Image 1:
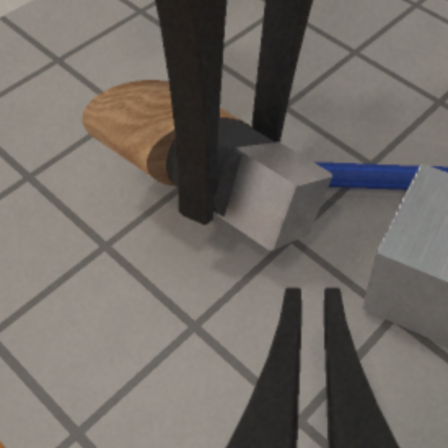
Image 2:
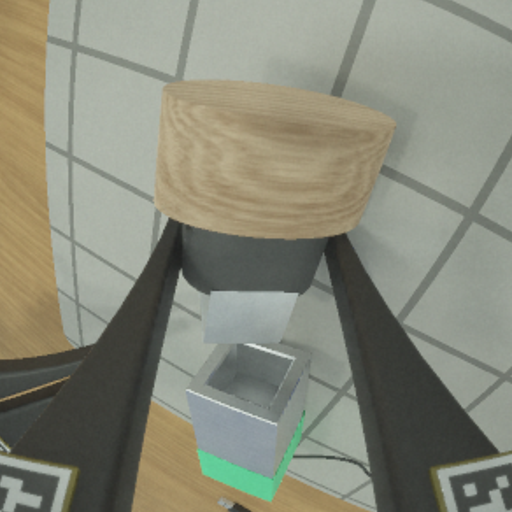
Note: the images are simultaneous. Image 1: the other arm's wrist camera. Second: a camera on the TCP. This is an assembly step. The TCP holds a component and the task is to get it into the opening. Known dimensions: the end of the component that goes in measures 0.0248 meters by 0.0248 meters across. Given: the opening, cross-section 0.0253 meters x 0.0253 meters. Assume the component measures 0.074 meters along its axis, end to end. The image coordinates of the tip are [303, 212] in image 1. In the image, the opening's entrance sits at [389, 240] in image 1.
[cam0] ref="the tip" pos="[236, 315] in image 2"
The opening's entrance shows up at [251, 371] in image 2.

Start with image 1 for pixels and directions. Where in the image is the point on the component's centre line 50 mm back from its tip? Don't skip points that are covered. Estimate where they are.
[196, 144]

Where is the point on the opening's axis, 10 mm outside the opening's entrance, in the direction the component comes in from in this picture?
[362, 229]

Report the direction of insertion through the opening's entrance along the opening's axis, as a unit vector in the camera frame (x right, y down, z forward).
[0.90, 0.40, -0.18]

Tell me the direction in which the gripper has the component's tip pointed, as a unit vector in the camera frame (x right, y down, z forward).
[0.79, 0.55, -0.25]

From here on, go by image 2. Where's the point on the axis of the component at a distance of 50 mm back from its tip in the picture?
[267, 189]

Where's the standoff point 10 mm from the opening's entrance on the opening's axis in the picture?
[250, 354]

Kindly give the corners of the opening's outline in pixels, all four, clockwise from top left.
[236, 339], [293, 358], [268, 406], [206, 383]

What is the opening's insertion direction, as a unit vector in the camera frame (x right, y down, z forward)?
[0.00, 0.84, 0.54]

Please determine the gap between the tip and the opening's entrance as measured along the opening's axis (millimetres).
30.4 mm

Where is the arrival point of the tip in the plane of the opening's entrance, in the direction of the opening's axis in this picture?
[239, 371]

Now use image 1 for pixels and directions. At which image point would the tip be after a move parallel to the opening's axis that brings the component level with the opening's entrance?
[385, 246]

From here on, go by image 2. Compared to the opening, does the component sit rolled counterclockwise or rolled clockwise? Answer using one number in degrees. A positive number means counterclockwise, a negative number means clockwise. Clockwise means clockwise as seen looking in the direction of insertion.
33.5

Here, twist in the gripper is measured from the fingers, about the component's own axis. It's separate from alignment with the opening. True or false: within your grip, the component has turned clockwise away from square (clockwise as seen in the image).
False

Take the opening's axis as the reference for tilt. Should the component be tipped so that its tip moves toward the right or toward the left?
Its tip should move toward the right.

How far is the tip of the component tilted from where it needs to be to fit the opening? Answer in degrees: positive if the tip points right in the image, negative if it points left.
-10.4°

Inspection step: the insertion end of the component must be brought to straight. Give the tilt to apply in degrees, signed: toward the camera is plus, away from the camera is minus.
4.9°

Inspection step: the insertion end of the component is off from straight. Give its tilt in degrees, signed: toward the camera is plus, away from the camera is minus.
-4.9°

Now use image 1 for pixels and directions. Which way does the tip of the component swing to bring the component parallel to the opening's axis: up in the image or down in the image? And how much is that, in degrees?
up, 9.3°
